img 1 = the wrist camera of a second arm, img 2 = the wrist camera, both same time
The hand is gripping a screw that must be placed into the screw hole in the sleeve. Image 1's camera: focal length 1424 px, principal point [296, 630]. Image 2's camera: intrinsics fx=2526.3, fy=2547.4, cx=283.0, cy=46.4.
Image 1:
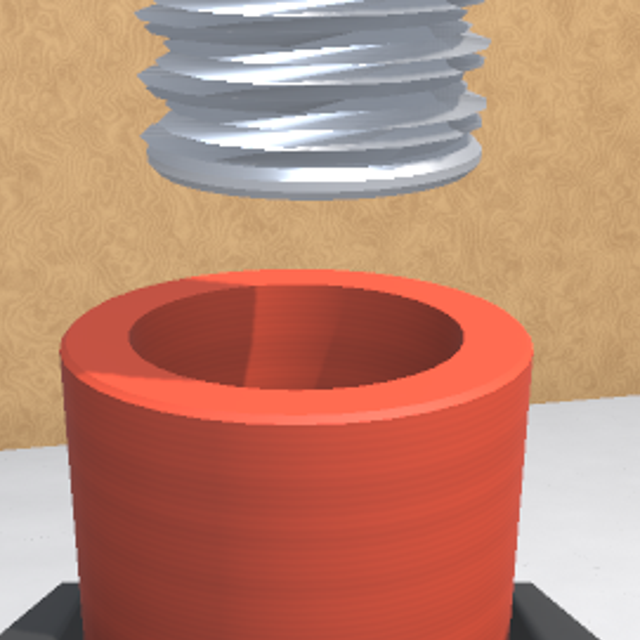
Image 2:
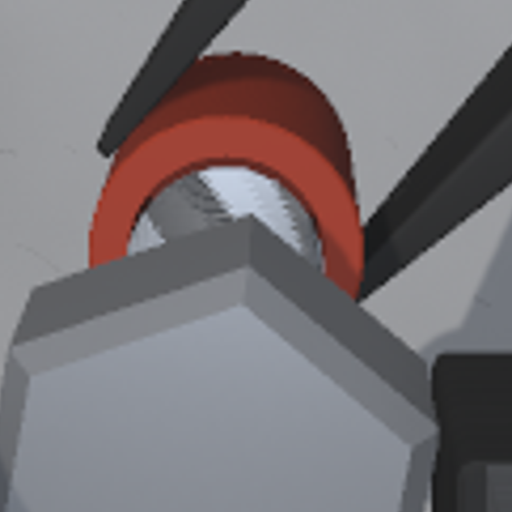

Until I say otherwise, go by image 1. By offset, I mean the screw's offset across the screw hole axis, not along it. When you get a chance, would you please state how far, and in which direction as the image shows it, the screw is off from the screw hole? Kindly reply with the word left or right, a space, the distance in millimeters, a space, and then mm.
right 1.0 mm

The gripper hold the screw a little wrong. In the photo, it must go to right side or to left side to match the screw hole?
Left side

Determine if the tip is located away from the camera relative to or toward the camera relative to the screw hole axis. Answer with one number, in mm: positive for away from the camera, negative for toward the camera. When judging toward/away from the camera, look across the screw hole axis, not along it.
-1.5

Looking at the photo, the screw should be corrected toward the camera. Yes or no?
No
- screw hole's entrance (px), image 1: [296, 331]
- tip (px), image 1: [313, 164]
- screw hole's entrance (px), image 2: [226, 254]
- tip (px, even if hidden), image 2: [225, 259]
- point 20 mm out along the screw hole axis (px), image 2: [221, 299]
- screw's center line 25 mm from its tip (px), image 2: [219, 320]
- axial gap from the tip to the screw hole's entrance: 10.5 mm
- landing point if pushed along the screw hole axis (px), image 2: [228, 237]
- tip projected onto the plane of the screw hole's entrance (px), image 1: [312, 339]

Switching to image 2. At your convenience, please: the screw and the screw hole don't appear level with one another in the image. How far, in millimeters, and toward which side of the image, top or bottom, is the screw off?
Toward the top, 1.8 mm

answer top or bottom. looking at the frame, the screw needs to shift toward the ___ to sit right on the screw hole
bottom
